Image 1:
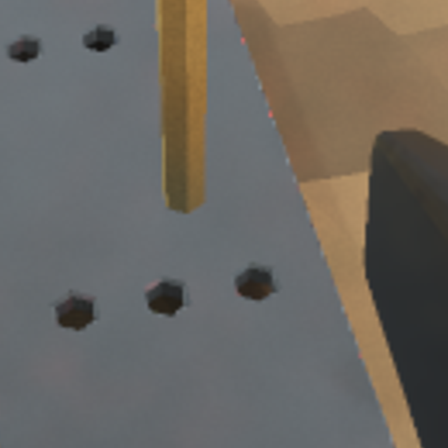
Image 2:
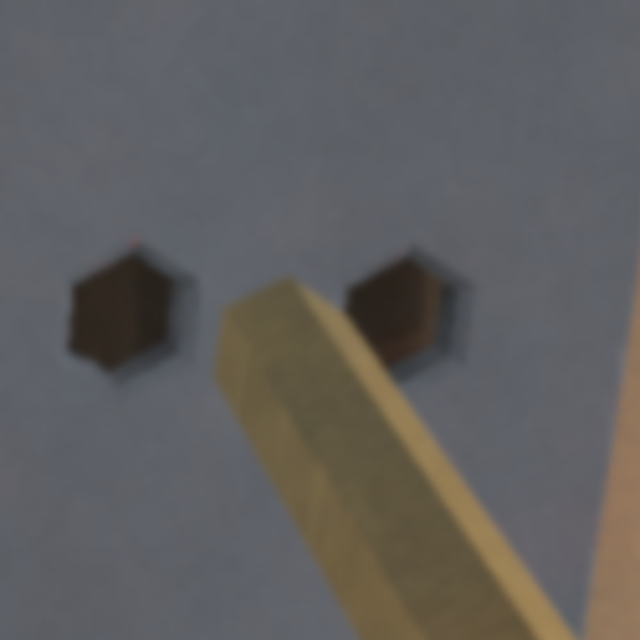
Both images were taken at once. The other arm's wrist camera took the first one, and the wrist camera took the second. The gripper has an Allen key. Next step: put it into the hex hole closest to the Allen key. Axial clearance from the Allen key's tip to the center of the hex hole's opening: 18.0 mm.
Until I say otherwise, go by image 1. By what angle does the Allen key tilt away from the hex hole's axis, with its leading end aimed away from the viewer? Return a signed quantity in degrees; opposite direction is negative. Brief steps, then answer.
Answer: Leading end at (183, 198)
30 mm back along its center line: (182, 45)
If it were straight, that would be at (187, 31)
The difference has a component of 12.7 px toward the viewer
At about 5.75 px/mm, that's 12.7 / 5.75 = 2.2 mm
Its tail end leans asin(2.2 / 30) = 4° that way, so its leading end points away from the viewer
=> 4
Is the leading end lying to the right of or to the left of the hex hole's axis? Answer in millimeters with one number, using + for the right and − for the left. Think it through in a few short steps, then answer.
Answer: Leading end at (183, 198), hex hole at (166, 296)
Gap along the axis ≈ 18.0 mm
Pushed straight in, it lands at (181, 278)
Its miss has a component of 15.6 px to the right
Scale that way ≈ 6.88 px/mm
Offset = 15.6 / 6.88 = 2.3 mm
=> 2.3
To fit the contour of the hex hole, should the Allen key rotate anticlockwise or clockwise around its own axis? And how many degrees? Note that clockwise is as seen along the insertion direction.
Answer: Anticlockwise, 2°
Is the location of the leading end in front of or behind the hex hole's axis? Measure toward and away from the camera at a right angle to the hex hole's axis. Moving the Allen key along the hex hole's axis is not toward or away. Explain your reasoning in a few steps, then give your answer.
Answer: Image 1: leading end at (183, 198), hex hole at (166, 296)
Image 2: leading end at (277, 343), hex hole at (128, 321)
Let g be the gap along the axis, d the offset away from image 1's camera, and s the offset to the right in image 1
s ≈ 2.3 mm
In image 1 it looks 13.3 mm out along the axis: 0.59 g + 0.81 d - 0.01 s = 13.3
In image 2 it looks 5.0 mm out along the axis: 0.27 g - 0.51 d + 0.82 s = 5.0
Solving: g = 17.9 mm, d = 3.4 mm
=> Behind
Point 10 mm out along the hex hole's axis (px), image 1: (166, 253)
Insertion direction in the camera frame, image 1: [0.03, 0.66, 0.75]
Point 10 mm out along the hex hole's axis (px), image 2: (168, 366)
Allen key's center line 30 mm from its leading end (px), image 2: (424, 576)
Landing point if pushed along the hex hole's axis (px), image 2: (194, 264)
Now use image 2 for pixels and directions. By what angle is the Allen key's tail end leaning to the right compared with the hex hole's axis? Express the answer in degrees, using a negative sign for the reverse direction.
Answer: -2
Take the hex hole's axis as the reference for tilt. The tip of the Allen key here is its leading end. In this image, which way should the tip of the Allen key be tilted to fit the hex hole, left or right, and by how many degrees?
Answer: Left, 2 degrees
